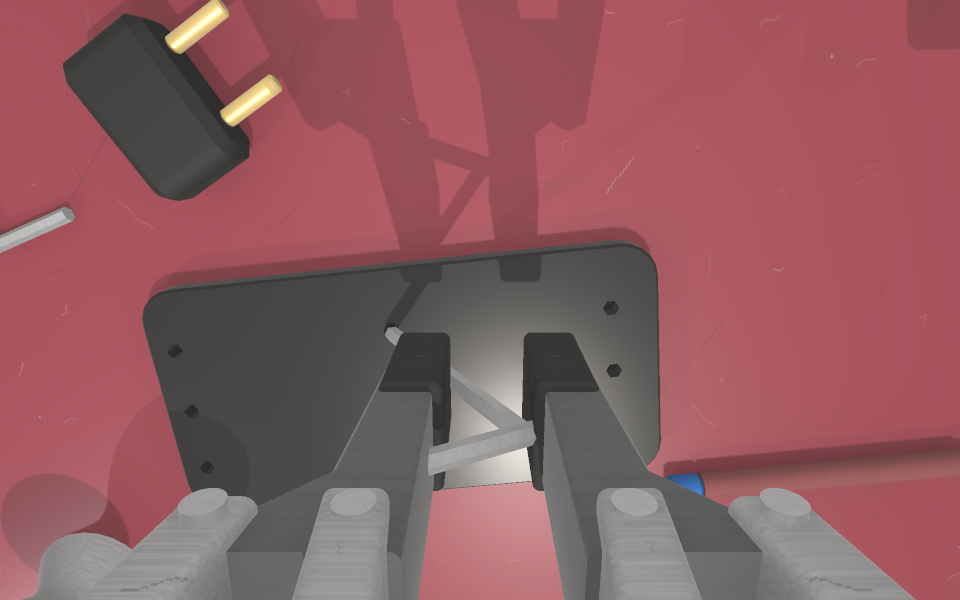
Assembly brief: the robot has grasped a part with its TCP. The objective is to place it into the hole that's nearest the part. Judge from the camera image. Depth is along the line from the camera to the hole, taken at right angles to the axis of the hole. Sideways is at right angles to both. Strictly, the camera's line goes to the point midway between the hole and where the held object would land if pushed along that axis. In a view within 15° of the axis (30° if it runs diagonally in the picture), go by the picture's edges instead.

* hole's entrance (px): (390, 330)
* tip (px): (391, 333)
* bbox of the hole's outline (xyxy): [383, 323, 398, 336]
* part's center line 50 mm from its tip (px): (485, 404)
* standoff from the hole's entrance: 3 mm
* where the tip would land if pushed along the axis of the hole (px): (393, 329)
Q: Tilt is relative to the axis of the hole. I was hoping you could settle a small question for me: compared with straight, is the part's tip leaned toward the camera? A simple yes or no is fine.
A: No
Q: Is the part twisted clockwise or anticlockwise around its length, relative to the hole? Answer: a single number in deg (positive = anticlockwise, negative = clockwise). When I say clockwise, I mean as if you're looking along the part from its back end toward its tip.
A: -6
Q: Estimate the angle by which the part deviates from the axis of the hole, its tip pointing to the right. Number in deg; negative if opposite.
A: -25
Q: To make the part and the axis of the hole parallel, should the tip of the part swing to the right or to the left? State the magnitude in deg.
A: right, 25 degrees
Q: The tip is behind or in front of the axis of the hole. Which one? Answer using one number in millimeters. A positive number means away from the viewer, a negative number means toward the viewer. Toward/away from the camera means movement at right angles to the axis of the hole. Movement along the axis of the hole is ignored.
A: 0
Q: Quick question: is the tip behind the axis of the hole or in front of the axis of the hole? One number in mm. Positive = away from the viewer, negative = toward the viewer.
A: 0
